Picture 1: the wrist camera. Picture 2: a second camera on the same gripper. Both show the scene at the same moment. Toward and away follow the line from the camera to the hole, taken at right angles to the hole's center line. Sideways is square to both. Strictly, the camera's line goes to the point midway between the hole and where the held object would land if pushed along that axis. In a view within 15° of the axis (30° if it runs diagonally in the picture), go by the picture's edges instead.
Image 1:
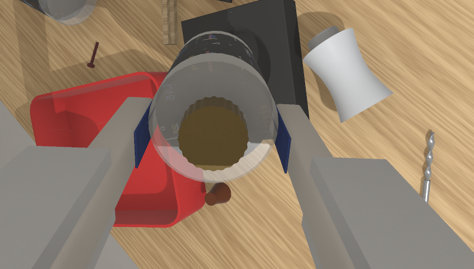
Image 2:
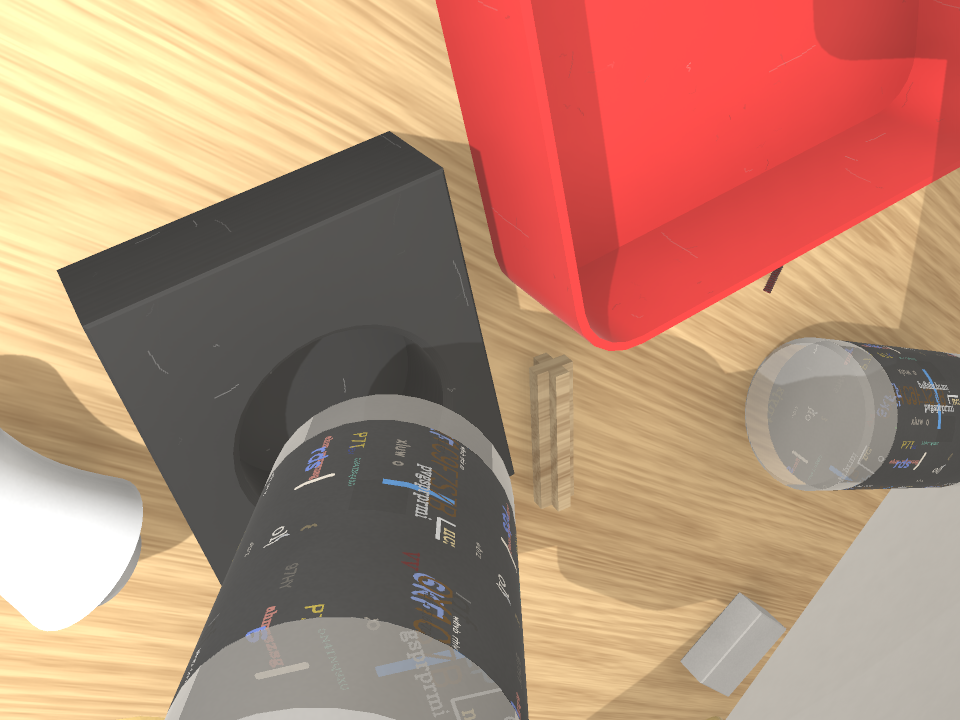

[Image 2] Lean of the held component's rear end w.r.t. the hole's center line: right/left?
left
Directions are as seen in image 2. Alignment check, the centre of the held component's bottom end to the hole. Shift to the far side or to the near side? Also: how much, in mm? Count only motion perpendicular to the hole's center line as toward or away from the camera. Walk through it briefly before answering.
Image 2: leading end at [391, 503], hole at [349, 431]
Image 1: leading end at [216, 72], hole at [233, 67]
Let g be the gap along the axis, d the offset away from image 2's camera, and s the offset to the right in image 2
s ≈ -2.3 mm
In image 2 it looks 18.1 mm out along the axis: 0.65 g + 0.76 d + 0.01 s = 18.1
In image 1 it looks 3.4 mm across the axis (down is positive): -0.91 d + 0.41 s = 3.4
Solving: g = 33.5 mm, d = -4.8 mm
So: far side, 4.8 mm
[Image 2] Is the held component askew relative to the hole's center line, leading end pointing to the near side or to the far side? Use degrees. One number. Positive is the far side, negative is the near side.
24
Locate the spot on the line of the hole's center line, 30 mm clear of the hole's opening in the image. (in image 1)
[213, 66]
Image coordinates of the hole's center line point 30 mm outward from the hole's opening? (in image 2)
[402, 500]
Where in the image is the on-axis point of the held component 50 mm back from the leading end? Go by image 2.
[367, 646]
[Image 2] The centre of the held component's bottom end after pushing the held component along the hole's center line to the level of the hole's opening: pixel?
[332, 424]
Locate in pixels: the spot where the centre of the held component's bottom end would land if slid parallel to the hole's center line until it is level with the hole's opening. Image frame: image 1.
[238, 72]
